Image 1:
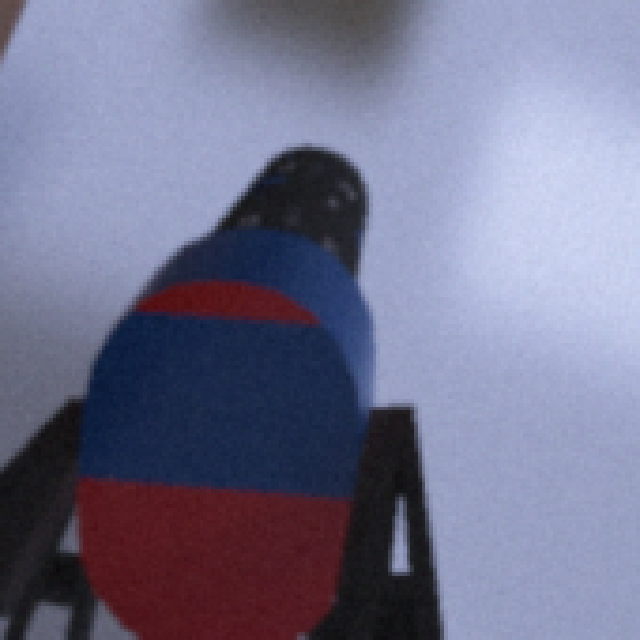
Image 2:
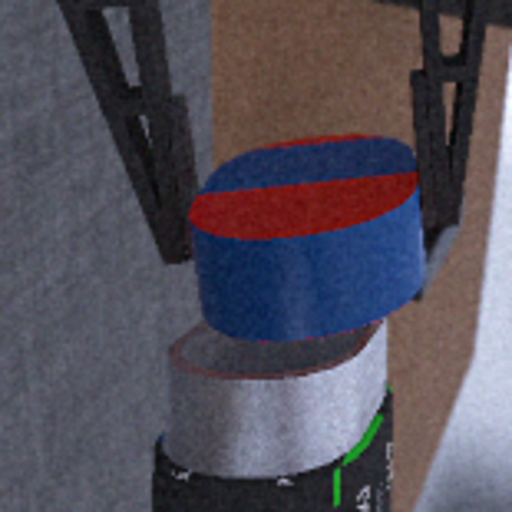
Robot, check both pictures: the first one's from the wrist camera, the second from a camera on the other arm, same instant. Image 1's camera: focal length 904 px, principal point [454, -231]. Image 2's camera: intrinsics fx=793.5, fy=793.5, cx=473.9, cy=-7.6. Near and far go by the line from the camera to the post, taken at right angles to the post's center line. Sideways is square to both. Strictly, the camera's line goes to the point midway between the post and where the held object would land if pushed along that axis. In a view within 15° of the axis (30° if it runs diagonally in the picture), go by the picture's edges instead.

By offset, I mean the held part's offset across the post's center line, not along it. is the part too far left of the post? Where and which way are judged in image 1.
no
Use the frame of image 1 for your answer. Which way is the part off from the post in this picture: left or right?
right
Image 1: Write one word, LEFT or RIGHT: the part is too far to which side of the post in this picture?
RIGHT
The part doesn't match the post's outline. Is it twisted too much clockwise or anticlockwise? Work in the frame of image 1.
anticlockwise
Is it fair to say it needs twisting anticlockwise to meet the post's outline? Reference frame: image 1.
No
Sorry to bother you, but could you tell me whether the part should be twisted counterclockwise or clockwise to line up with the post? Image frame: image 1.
Clockwise
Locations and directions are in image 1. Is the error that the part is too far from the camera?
No
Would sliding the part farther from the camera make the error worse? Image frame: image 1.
No
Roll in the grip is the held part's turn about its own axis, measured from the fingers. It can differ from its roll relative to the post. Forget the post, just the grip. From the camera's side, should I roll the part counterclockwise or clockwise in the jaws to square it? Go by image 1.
counterclockwise
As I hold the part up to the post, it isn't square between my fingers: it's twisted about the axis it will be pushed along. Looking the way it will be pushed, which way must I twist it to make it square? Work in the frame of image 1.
Counterclockwise
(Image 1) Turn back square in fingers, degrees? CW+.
-3°
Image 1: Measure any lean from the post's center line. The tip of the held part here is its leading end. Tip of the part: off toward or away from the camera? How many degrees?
Toward, 13°
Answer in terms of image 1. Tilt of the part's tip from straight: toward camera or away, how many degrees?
Toward, 13°
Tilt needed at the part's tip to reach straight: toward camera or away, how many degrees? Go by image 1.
Away, 13°
